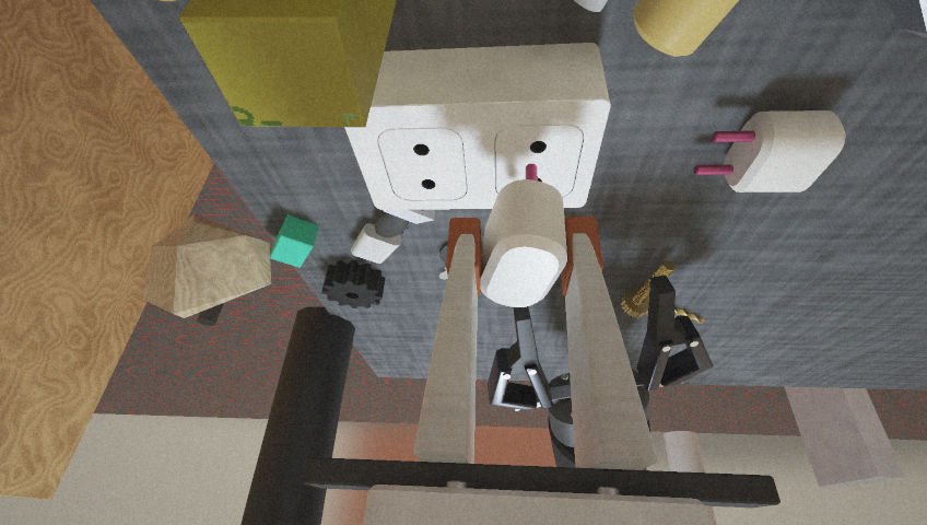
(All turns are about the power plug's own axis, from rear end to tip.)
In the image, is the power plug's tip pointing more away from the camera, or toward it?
away
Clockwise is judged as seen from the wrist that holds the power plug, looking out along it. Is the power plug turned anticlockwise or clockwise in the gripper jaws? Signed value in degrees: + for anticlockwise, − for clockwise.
-17
